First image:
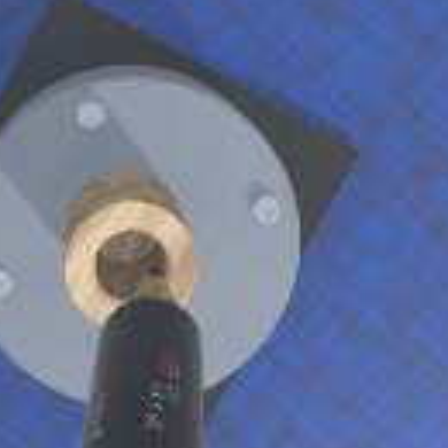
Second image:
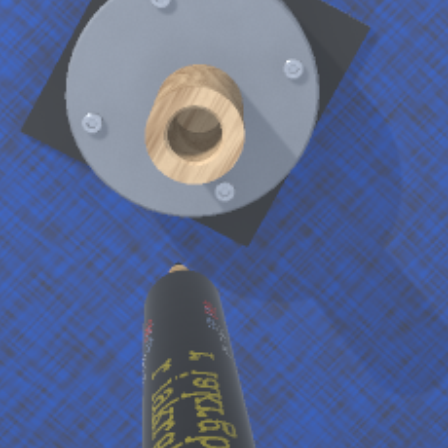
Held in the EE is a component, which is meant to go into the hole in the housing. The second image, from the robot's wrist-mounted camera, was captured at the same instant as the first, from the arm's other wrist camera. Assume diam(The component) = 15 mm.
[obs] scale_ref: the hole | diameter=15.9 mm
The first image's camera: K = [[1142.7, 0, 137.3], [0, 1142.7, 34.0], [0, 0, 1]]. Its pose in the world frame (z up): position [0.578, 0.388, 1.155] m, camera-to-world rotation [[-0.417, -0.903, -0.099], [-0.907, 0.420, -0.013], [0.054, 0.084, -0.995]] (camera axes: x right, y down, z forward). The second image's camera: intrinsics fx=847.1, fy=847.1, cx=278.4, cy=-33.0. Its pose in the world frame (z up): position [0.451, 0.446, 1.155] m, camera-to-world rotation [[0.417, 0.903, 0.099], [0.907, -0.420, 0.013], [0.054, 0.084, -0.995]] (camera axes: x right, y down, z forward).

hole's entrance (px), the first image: (131, 267)
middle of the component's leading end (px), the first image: (156, 271)
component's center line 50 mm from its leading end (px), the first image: (143, 432)
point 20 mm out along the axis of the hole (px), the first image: (136, 296)
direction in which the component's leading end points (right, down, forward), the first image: [0.05, -0.20, 0.98]
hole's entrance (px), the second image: (194, 135)
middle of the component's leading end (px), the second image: (177, 265)
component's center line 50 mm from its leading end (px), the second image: (188, 358)
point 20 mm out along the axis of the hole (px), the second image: (191, 157)
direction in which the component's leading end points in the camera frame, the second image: [-0.15, 0.03, 0.99]
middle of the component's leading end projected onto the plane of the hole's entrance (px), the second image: (189, 186)
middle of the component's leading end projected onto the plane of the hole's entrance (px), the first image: (138, 199)
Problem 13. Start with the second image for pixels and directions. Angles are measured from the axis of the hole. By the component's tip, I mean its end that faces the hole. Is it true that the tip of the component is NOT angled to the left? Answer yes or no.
no
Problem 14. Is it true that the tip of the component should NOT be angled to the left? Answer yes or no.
yes
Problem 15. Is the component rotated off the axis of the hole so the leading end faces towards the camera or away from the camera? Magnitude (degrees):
away, 7°
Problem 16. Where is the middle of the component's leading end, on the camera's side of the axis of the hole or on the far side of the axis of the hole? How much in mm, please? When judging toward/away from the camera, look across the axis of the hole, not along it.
far side, 15 mm
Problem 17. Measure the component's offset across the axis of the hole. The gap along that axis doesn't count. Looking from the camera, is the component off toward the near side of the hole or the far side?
Far side
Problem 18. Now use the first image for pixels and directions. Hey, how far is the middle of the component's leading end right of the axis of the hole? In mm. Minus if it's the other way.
2
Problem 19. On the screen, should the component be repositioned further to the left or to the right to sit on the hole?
It should be repositioned further to the left.
